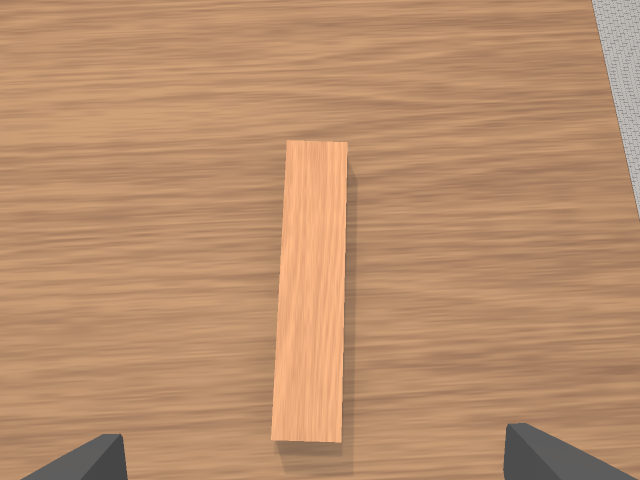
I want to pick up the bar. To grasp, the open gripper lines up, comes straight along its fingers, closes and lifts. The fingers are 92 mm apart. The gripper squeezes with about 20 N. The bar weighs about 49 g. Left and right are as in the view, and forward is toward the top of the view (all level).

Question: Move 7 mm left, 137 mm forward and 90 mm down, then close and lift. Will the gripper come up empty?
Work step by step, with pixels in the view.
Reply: Open fingertips: (210, 120) and (394, 118)
Their height above the table: 44 mm
Way in: clear.
Between the pads: nothing. They close 60 mm to the side of it.
Answer: Yes.

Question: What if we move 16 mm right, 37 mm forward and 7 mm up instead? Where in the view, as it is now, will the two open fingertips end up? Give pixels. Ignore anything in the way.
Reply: (192, 303) and (564, 295)

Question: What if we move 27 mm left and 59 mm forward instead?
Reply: (46, 222) and (386, 215)
